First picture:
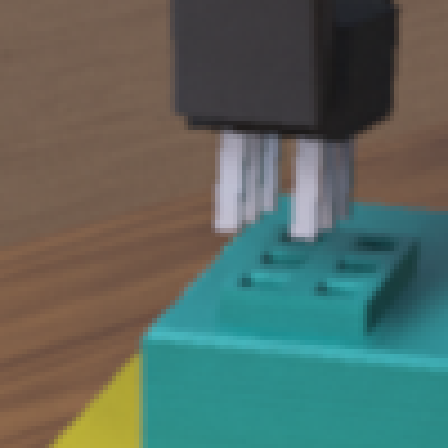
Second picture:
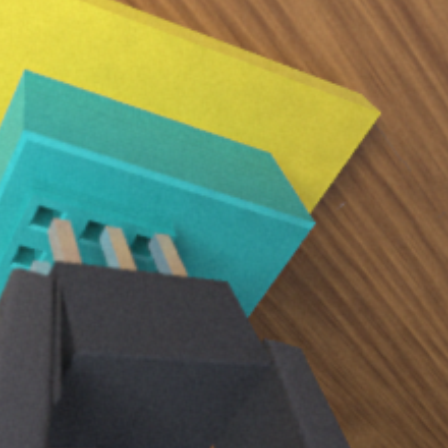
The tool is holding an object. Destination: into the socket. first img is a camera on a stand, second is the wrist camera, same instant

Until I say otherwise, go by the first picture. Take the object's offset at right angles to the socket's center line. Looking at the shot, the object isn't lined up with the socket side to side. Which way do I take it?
Right
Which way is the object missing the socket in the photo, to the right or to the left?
It's missing it to the left.
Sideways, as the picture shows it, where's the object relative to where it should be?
Too far left
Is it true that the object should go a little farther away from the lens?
No
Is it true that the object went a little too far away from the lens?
Yes
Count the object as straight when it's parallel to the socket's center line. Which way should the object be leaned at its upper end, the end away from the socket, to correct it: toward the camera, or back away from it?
Toward the camera
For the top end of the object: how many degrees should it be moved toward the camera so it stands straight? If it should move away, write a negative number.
+9°
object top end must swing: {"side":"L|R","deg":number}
{"side":"L","deg":3}
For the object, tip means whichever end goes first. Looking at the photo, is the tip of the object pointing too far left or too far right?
It's pointing too far left.
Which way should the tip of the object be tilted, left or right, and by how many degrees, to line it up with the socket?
Right, 3 degrees
